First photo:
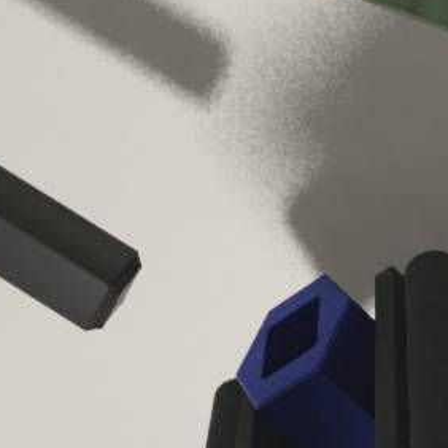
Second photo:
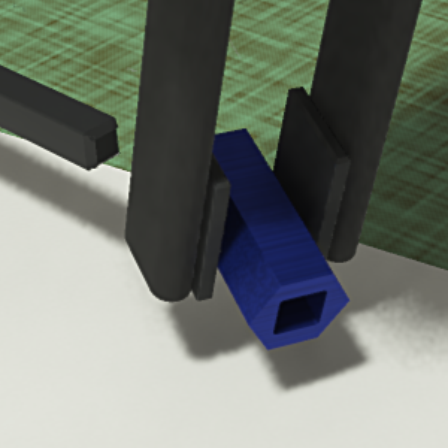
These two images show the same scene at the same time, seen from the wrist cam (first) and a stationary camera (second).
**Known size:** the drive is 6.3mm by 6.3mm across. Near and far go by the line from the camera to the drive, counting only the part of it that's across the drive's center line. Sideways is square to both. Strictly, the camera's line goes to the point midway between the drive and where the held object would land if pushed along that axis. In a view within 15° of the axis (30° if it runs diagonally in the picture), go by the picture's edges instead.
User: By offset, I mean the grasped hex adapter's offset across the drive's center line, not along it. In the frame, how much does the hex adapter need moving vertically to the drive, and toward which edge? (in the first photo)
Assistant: 4.9 mm, toward the bottom edge
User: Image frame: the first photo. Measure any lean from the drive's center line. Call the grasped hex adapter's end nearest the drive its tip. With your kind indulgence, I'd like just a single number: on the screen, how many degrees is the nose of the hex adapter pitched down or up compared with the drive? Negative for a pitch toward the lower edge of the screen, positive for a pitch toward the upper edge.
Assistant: +8°
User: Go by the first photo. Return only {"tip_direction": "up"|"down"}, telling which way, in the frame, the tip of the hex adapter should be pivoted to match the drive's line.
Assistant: {"tip_direction": "down"}
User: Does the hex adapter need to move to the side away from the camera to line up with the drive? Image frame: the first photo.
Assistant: Yes
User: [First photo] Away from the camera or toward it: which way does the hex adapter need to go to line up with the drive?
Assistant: away
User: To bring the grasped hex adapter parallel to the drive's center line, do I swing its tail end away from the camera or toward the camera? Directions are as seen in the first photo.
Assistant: Toward
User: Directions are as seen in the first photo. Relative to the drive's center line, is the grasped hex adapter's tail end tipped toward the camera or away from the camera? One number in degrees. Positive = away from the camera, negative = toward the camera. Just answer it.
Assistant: 27
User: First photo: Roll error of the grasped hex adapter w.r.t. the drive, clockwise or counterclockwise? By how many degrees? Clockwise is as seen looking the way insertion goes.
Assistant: Clockwise, 1°
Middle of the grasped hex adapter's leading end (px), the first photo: (291, 337)
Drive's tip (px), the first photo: (122, 297)
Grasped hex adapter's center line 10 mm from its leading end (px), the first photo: (360, 400)
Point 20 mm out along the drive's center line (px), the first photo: (302, 409)
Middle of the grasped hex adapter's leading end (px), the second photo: (215, 164)
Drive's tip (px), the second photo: (106, 146)
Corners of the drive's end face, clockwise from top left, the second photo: (91, 138), (118, 123), (121, 155), (95, 169)
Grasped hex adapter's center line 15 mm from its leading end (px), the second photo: (258, 239)
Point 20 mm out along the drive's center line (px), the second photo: (207, 194)
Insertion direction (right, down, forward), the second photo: [-0.74, -0.36, 0.57]
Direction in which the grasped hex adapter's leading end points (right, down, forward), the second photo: [-0.40, -0.70, 0.59]
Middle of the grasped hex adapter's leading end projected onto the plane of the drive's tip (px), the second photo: (138, 129)
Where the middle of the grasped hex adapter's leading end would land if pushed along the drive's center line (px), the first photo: (148, 248)
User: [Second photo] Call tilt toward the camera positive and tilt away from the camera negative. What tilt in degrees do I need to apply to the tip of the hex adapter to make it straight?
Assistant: +8°
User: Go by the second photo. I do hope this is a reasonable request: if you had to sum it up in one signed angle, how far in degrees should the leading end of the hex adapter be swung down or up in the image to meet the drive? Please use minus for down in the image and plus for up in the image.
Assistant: -27°
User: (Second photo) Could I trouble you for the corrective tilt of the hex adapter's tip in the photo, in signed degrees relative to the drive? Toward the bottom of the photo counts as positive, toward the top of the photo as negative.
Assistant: +27°
